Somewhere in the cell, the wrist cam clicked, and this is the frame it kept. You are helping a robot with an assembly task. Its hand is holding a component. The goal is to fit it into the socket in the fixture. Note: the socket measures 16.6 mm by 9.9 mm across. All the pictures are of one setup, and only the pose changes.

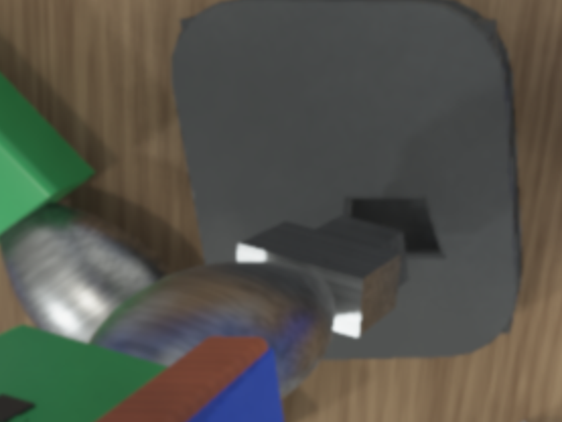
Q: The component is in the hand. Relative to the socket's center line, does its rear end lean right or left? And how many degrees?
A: 15 degrees left
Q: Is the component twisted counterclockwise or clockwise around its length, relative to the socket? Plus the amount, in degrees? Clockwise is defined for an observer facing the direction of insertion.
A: 11 degrees clockwise
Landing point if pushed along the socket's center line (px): (379, 234)

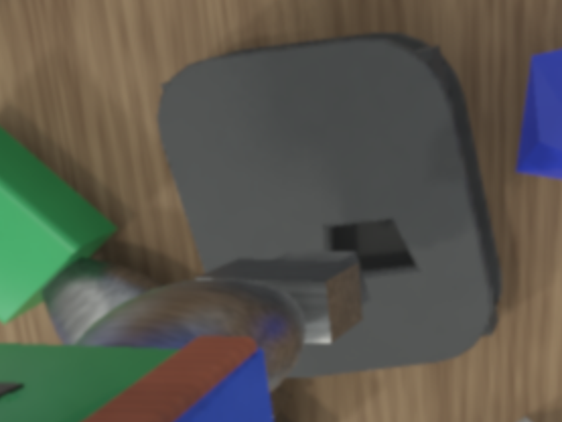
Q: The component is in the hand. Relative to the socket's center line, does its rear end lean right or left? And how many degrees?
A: 4 degrees left
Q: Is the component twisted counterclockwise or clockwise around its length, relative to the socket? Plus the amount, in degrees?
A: 8 degrees clockwise
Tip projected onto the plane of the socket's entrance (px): (362, 240)

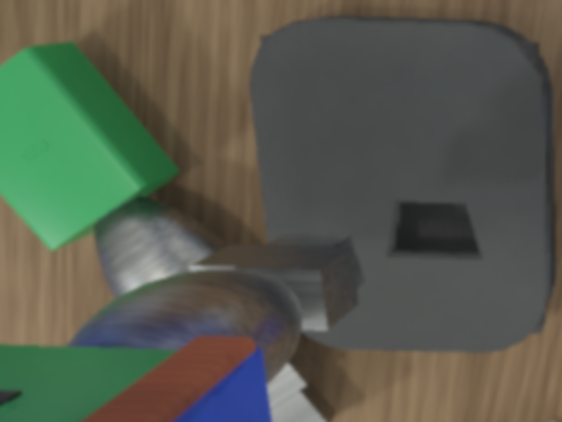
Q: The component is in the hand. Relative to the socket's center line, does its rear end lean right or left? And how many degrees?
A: 3 degrees left
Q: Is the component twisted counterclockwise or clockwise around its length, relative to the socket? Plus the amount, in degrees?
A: 1 degree counterclockwise
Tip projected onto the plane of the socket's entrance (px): (359, 227)

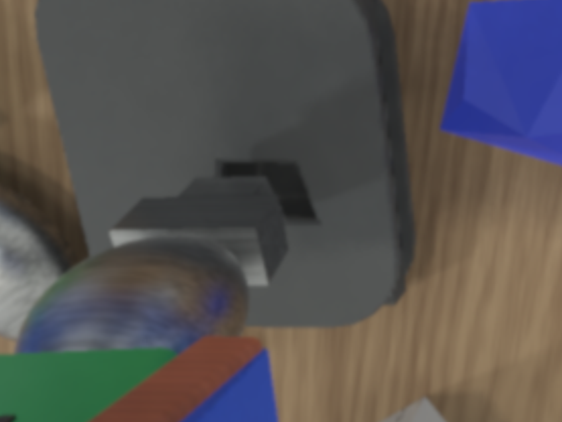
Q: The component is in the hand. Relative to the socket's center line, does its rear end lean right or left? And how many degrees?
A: 6 degrees right
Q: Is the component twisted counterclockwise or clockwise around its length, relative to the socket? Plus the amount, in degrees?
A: 0 degrees
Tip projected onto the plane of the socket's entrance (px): (249, 191)

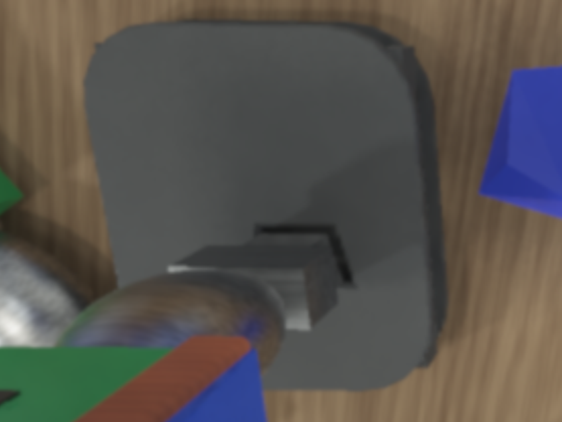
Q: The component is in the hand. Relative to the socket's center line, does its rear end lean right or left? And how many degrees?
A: 0 degrees
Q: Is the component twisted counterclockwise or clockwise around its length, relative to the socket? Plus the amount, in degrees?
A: 0 degrees
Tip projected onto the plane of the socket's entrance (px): (299, 255)

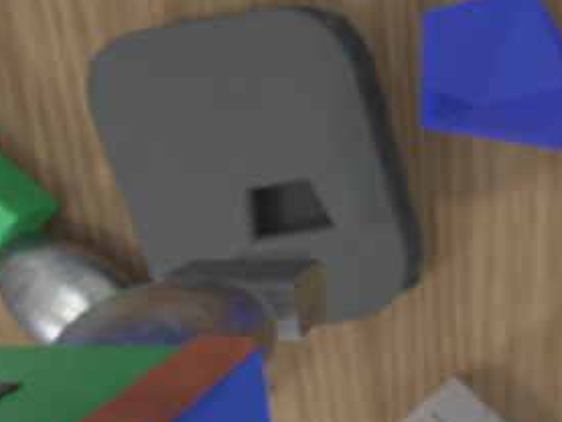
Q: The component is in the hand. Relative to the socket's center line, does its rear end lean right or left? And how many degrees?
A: 3 degrees right
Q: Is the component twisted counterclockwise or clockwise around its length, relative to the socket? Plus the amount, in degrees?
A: 11 degrees clockwise
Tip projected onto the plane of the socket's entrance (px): (349, 227)

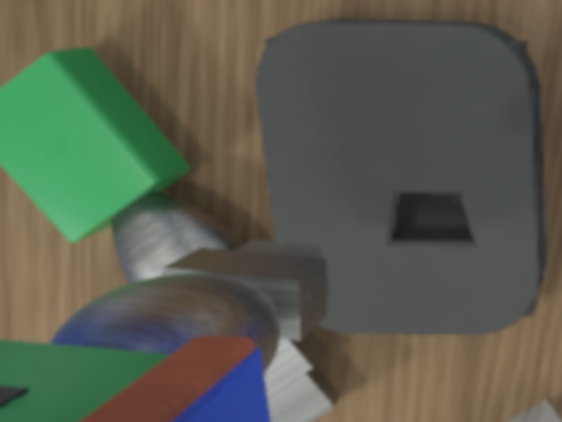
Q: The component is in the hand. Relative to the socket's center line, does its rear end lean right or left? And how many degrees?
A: 1 degree right
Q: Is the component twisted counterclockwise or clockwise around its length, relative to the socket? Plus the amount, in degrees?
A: 5 degrees clockwise
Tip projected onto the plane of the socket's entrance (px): (350, 220)

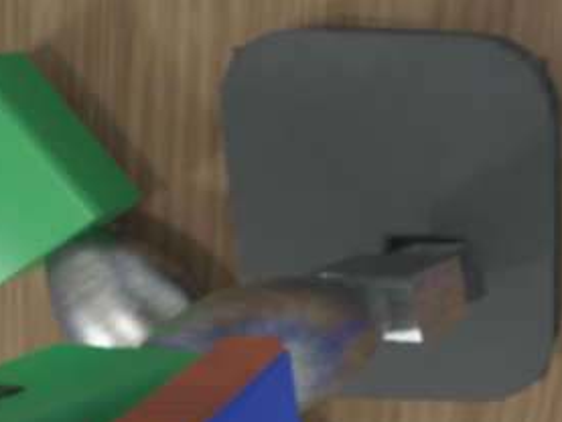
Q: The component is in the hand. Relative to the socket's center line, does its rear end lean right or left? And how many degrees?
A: 22 degrees left
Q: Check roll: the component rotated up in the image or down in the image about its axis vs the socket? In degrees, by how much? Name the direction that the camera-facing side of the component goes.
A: 8 degrees up
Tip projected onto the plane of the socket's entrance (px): (452, 262)
